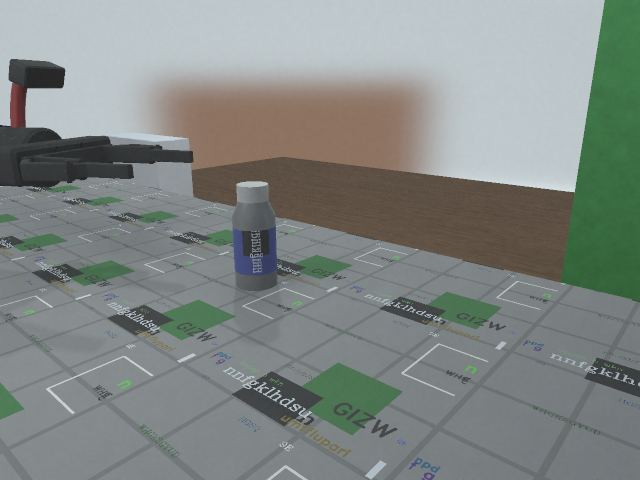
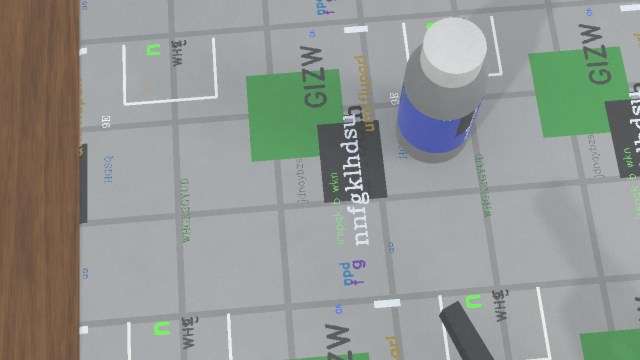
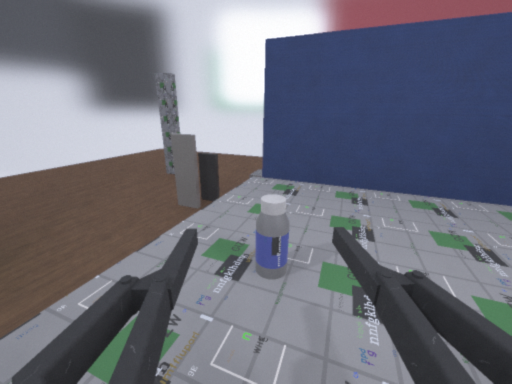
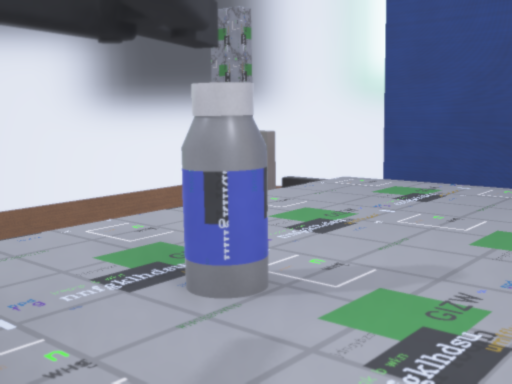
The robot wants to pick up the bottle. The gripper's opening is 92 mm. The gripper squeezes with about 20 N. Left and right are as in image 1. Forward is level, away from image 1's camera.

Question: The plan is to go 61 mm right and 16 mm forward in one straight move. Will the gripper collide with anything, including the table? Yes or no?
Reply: No
